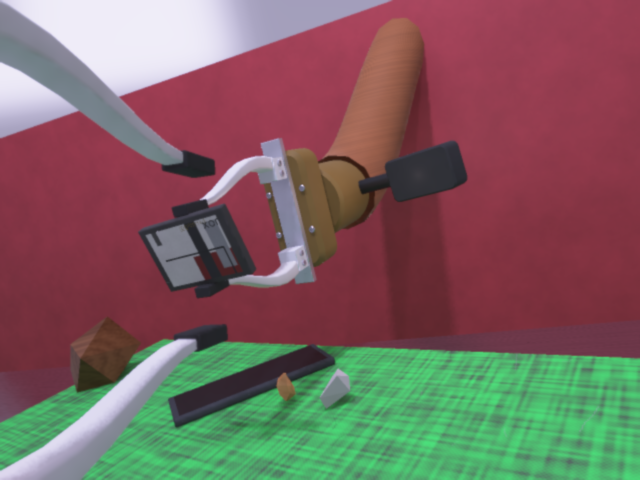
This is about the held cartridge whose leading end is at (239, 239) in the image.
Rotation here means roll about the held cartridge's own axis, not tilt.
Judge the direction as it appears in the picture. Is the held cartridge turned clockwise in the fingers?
No

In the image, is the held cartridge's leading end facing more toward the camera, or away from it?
Toward

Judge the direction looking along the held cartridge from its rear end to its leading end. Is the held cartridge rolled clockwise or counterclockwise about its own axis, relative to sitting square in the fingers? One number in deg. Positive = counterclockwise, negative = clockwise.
-14
